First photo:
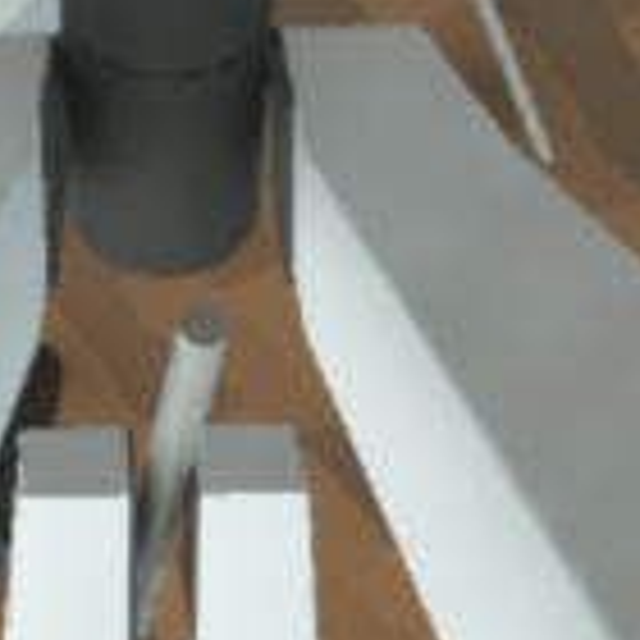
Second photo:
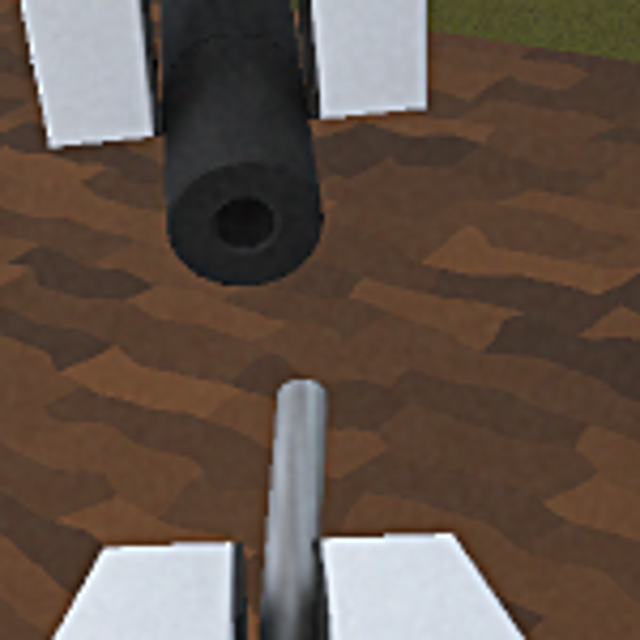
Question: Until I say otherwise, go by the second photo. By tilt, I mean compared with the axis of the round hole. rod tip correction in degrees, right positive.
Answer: -6.8

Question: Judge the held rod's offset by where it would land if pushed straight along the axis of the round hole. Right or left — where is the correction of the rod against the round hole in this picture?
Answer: Left

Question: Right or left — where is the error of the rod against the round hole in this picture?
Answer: Right

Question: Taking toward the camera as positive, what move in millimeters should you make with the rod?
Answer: 3.2 mm

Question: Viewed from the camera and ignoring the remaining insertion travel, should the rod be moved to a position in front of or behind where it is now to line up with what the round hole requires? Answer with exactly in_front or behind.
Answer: in_front
